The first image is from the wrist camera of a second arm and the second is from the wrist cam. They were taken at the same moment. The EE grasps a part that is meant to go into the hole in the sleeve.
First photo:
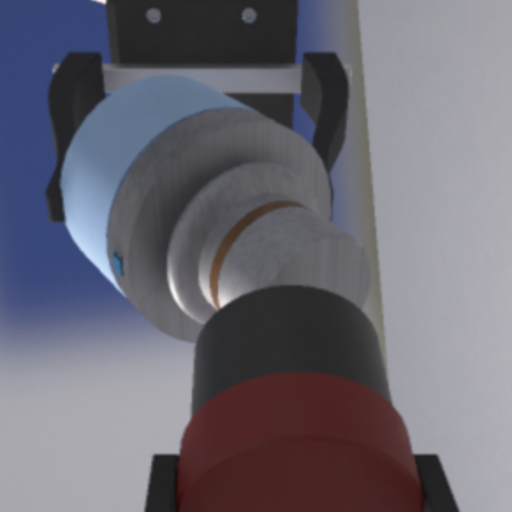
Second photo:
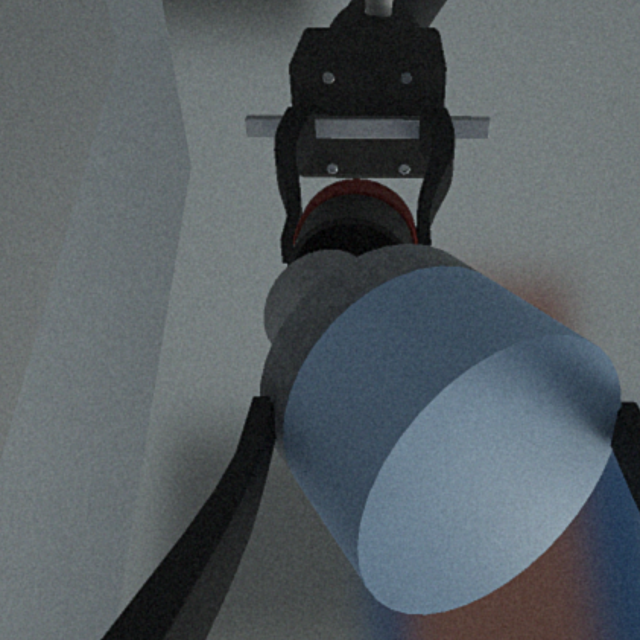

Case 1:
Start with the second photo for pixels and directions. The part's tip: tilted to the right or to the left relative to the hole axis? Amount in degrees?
left, 32°
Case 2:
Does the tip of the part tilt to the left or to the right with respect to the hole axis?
left
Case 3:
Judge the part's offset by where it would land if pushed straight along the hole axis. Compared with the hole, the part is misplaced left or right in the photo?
Left
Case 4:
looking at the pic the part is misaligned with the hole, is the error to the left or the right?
to the left
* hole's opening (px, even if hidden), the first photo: [286, 359]
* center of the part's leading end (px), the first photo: [316, 301]
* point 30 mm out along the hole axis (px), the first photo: [280, 270]
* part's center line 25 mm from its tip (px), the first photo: [253, 253]
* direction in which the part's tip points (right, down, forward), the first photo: [0.53, 0.50, -0.69]
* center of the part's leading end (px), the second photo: [318, 304]
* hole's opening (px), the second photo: [350, 279]
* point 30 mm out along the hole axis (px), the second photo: [342, 326]
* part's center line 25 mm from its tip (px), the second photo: [365, 350]
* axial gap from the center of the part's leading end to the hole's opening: 17.9 mm
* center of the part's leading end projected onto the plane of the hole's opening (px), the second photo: [324, 277]
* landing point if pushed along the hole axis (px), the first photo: [323, 357]
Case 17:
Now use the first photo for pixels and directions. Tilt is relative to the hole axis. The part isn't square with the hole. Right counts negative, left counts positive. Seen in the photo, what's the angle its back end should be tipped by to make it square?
-32°
